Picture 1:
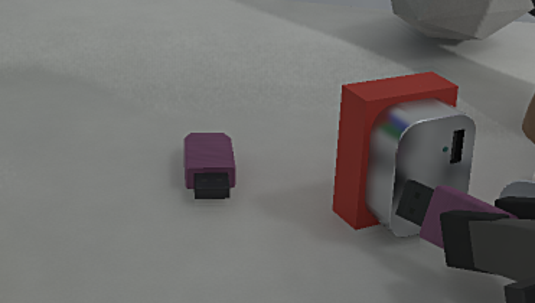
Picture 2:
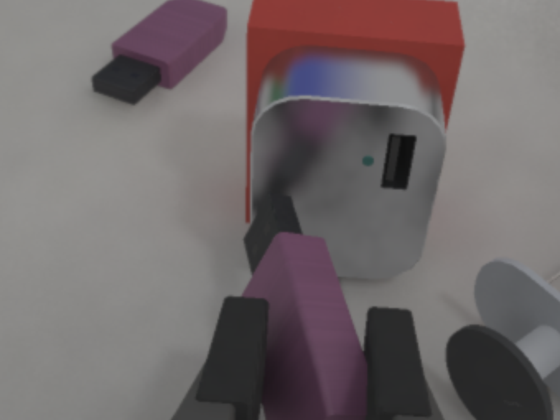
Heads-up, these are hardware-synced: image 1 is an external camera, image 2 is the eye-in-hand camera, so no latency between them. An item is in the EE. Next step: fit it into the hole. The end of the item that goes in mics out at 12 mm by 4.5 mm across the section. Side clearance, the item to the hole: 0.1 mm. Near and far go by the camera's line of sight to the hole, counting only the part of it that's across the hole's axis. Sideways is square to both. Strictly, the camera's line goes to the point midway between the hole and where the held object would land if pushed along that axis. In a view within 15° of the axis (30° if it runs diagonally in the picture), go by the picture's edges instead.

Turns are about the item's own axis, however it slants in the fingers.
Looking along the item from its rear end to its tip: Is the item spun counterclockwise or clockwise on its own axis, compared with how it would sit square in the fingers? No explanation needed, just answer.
Clockwise
